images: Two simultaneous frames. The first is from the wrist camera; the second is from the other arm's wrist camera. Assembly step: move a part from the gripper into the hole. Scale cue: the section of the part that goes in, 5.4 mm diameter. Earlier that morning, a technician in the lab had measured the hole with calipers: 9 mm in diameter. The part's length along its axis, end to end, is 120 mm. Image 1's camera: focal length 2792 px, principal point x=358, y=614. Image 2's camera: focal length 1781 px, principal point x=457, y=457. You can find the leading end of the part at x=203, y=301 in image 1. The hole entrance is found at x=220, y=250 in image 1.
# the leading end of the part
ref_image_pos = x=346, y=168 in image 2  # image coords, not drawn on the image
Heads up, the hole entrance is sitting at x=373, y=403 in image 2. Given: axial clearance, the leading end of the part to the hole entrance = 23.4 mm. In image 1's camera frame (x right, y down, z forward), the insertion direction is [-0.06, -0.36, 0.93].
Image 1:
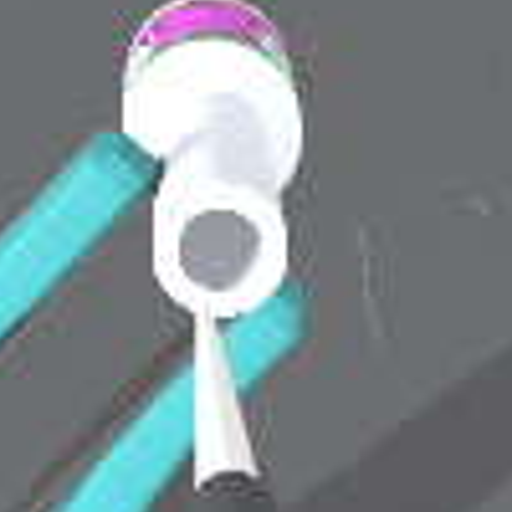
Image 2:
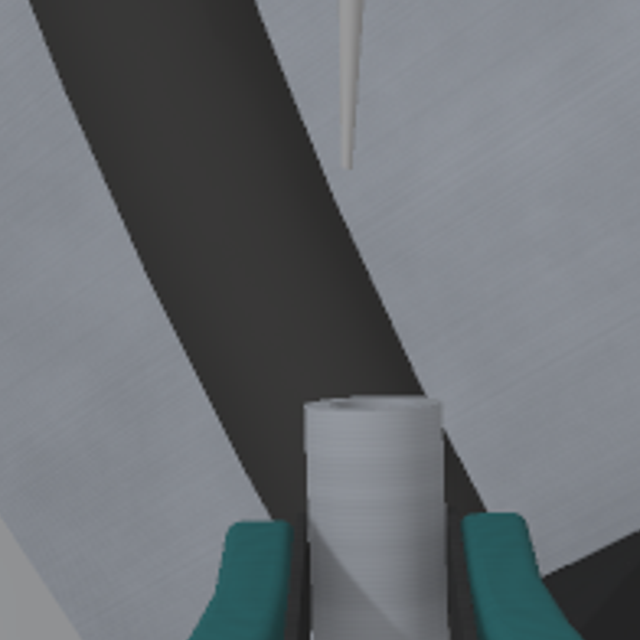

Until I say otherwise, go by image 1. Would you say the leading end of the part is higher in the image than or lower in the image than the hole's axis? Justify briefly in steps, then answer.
Leading end at x=203, y=301, hole at x=220, y=250
Gap along the axis ≈ 23.4 mm
Pushed straight in, it lands at x=201, y=243
Its miss has a component of 7.2 px toward the top of the picture
Scale that way ≈ 9.48 px/mm
Offset = 7.2 / 9.48 = 0.8 mm
Answer: Higher

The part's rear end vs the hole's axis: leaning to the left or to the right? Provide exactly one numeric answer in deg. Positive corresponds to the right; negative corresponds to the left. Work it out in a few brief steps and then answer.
Leading end at x=203, y=301
50 mm back along its center line: x=229, y=500
If it were straight, that would be at x=211, y=465
The difference has a component of 17.8 px to the right
At about 12.67 px/mm, that's 17.8 / 12.67 = 1.4 mm
Its rear end leans asin(1.4 / 50) = 2° that way, so its leading end points to the left
Answer: +2

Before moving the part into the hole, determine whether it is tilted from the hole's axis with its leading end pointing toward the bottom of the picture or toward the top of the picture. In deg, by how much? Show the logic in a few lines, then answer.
Leading end at x=203, y=301
50 mm back along its center line: x=229, y=500
If it were straight, that would be at x=211, y=465
The difference has a component of 35.9 px toward the bottom of the picture
At about 12.01 px/mm, that's 35.9 / 12.01 = 3.0 mm
Its rear end leans asin(3.0 / 50) = 3° that way, so its leading end points toward the top of the picture
Answer: Up, 3°

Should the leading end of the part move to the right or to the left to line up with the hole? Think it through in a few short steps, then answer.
Leading end at x=203, y=301, hole at x=220, y=250
Gap along the axis ≈ 23.4 mm
Pushed straight in, it lands at x=201, y=243
Its miss has a component of 18.6 px to the left
Scale that way ≈ 9.69 px/mm
Offset = 18.6 / 9.69 = 1.9 mm
Answer: Right
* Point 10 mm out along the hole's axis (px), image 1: x=221, y=274
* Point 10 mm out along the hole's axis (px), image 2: x=370, y=304
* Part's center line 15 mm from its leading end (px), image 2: x=350, y=13
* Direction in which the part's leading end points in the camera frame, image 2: [-0.04, 0.99, 0.16]
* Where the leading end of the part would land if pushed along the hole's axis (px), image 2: x=354, y=404

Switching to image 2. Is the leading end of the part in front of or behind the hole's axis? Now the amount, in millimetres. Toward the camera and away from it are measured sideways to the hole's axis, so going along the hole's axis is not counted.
In front, 0.7 mm
